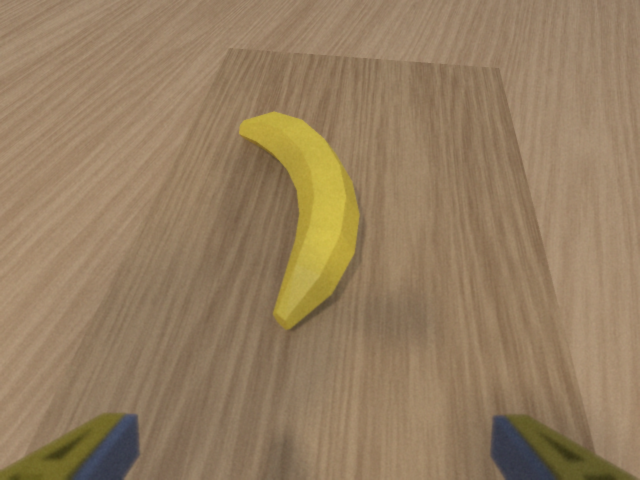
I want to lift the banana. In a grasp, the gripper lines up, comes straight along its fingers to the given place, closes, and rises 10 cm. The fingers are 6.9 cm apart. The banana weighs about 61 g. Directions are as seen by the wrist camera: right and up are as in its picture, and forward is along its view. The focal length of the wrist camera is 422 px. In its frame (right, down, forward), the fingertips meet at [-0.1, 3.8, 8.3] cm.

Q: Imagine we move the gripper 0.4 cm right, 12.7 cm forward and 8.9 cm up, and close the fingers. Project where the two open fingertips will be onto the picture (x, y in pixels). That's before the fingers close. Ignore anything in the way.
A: [257, 136] and [396, 137]

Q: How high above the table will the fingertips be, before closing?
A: 3.3 cm

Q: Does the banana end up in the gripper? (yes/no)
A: no

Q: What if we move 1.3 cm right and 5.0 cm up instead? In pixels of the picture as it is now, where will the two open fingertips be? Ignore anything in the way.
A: [204, 178] and [554, 181]
